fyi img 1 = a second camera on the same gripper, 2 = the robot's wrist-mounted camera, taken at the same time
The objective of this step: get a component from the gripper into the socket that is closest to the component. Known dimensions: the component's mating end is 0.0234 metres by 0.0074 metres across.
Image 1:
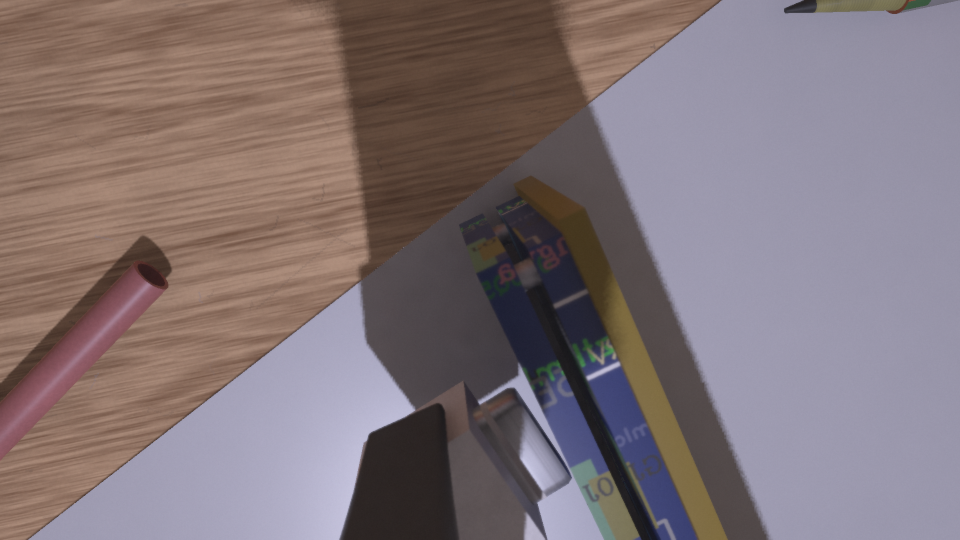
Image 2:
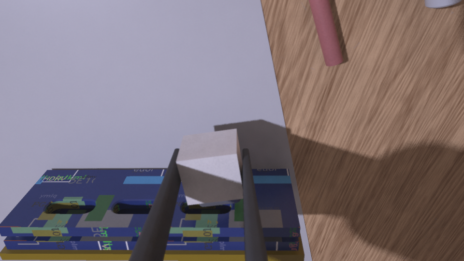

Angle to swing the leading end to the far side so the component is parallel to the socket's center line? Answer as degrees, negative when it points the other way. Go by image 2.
1
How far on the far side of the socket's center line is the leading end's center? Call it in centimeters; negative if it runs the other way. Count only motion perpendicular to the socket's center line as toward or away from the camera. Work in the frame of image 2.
0.1
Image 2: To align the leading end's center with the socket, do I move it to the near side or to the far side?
Near side
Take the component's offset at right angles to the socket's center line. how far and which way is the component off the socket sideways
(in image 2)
8 mm right
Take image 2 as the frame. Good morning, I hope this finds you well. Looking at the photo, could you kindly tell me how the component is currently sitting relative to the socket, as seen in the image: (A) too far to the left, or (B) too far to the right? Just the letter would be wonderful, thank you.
B
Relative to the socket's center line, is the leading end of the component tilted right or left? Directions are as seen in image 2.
Right
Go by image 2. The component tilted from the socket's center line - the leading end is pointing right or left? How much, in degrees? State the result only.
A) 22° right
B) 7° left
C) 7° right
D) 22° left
C
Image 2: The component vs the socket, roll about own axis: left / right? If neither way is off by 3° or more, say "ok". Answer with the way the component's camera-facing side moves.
ok
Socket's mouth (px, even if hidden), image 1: (569, 462)
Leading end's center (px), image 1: (543, 432)
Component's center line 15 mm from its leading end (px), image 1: (480, 471)
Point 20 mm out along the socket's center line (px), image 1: (479, 504)
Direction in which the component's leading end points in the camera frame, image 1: [0.84, -0.53, -0.06]
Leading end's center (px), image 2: (220, 200)
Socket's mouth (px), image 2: (206, 206)
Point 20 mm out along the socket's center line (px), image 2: (203, 175)
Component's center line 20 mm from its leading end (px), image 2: (213, 169)
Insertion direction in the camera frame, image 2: [0.03, 0.88, 0.47]
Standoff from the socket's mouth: 0.2 cm
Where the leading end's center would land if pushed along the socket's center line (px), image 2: (220, 203)
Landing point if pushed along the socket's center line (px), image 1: (553, 428)
